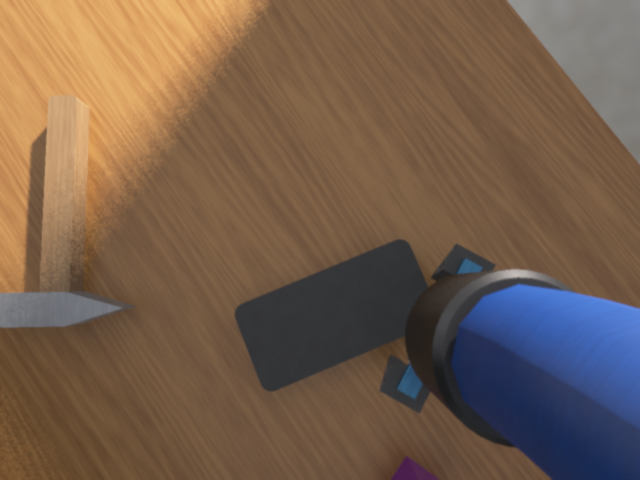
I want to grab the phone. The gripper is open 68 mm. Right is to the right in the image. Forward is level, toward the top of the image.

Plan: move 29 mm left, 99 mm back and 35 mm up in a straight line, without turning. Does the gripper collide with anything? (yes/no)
no
